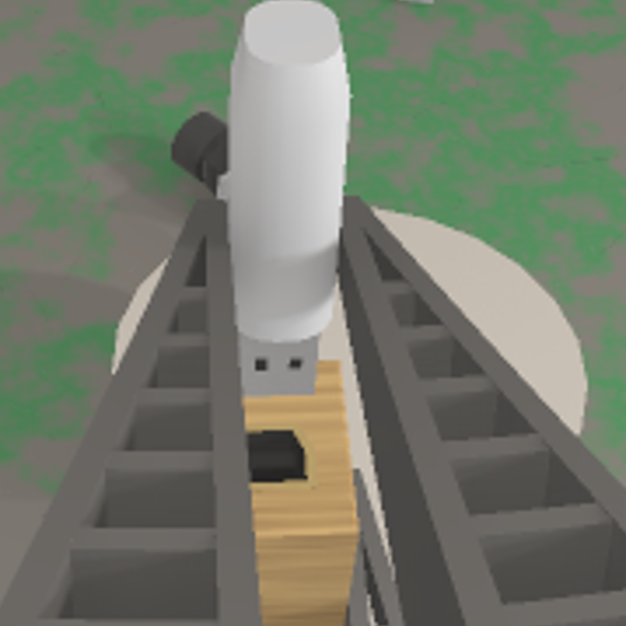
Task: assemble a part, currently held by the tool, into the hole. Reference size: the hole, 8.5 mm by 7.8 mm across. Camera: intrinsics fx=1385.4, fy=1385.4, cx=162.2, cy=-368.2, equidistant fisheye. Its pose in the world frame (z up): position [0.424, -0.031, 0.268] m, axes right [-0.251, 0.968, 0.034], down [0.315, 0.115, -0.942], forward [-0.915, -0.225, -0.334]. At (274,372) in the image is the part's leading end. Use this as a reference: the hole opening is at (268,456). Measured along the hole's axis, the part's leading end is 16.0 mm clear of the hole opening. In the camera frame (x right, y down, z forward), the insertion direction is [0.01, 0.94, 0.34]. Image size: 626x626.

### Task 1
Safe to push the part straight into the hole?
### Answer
Yes. It's lined up and straight, so push it straight in.
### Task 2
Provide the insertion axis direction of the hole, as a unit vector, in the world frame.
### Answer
[-0.02, 0.04, -1.00]
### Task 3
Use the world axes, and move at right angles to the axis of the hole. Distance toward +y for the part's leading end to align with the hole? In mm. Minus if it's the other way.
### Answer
0
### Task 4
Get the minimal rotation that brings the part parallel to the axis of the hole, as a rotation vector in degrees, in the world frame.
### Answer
[0, 0, 0]
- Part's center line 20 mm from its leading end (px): (281,246)
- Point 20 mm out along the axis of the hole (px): (274,349)
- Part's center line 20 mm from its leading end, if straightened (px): (282,246)
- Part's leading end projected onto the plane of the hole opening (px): (269,456)
